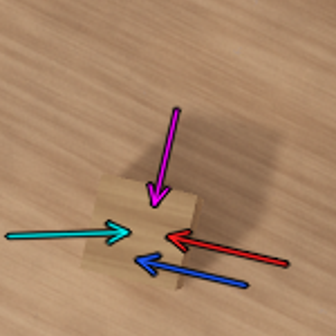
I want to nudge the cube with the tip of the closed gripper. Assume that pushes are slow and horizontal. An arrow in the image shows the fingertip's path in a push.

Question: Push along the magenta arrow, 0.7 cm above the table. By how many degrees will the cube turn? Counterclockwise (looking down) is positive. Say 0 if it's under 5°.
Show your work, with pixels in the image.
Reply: The push goes from (176, 110) to (154, 204).
In the image, it goes mostly down.
The center of mass is at (144, 232).
The push's line passes through the center of mass.
Pushing down, through the center of mass, slides it with almost no turn.
Answer: 0
